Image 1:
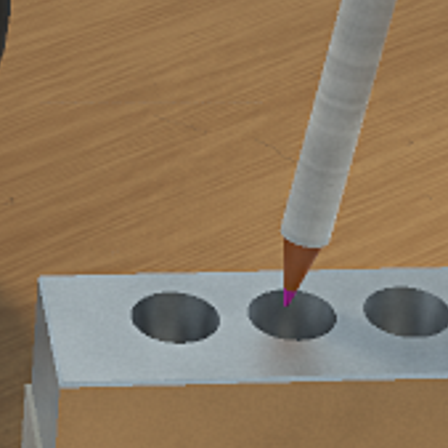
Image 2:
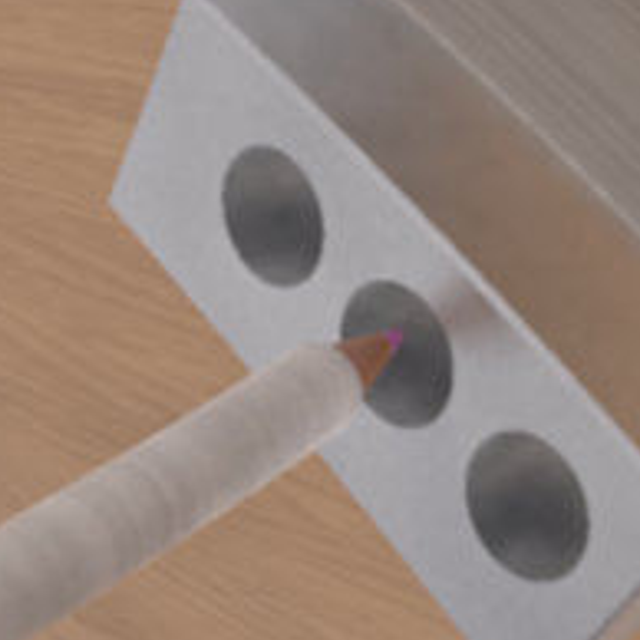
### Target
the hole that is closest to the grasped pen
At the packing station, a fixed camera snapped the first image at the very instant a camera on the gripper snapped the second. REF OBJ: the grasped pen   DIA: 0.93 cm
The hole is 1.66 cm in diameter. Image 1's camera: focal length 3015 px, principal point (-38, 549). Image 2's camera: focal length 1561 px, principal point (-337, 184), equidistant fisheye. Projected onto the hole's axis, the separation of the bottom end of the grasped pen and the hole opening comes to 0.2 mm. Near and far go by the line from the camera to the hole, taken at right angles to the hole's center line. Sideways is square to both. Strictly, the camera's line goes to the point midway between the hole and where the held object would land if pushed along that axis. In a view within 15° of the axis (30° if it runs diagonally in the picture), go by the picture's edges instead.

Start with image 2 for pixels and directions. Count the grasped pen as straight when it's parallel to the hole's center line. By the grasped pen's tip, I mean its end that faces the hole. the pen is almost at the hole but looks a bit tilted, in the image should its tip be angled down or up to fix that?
its tip should be angled down.
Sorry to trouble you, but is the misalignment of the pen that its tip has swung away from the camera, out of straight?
Yes
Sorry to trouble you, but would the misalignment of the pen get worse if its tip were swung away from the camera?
Yes
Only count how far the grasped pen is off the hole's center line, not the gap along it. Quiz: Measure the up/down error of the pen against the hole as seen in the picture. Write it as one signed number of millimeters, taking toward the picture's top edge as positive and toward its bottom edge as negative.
+1.8 mm
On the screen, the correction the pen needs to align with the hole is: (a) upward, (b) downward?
(b) downward
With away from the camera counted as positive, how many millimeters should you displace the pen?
2.3 mm
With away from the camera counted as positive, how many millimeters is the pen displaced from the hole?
-2.3 mm
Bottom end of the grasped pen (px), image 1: (285, 305)
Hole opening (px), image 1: (291, 314)
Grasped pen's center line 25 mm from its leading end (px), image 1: (318, 186)
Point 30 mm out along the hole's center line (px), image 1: (309, 176)
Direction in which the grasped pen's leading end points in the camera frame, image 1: [-0.18, 0.81, 0.55]
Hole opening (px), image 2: (395, 355)
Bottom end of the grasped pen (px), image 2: (400, 333)
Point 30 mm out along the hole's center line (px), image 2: (189, 449)
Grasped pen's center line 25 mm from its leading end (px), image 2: (263, 425)
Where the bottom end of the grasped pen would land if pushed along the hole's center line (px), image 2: (401, 332)
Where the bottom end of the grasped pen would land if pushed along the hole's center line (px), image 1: (285, 306)
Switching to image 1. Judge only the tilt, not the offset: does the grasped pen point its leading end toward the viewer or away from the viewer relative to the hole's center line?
Toward
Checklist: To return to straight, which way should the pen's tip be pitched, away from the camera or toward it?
The tip should be pitched 6° away from the camera.
